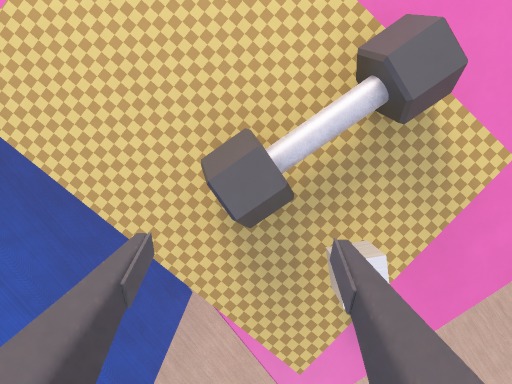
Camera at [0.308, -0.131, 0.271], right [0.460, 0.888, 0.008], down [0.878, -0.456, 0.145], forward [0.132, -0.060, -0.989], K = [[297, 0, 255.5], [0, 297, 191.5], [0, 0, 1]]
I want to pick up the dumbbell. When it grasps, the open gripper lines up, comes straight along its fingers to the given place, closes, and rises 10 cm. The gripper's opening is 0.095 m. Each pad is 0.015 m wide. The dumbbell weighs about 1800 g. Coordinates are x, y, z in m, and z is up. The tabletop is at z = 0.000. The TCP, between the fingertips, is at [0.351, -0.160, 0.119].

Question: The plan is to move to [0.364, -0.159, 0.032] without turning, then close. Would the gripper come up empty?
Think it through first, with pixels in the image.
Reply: Open fingertips: [197, 223] and [312, 226]
Their height above the table: 0.032 m
Way in: clear.
The fingers overlap it by 0.010 m from their tips.
They meet a corner or a slope.
That's too steep for friction to hold.
Answer: Yes

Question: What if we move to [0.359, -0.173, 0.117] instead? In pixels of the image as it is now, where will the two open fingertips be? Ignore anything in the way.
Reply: [141, 265] and [315, 270]

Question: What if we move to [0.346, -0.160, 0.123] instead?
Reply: [145, 237] and [329, 243]

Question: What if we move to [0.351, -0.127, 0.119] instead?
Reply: [207, 215] and [387, 221]

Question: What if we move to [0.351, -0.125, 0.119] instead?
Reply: [210, 213] and [390, 219]

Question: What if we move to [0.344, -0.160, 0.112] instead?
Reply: [150, 228] and [322, 233]

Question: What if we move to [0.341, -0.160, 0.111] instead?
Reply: [149, 223] and [320, 229]

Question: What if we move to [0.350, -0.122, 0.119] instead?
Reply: [215, 208] and [395, 214]

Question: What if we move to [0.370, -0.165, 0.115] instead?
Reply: [163, 274] and [334, 279]
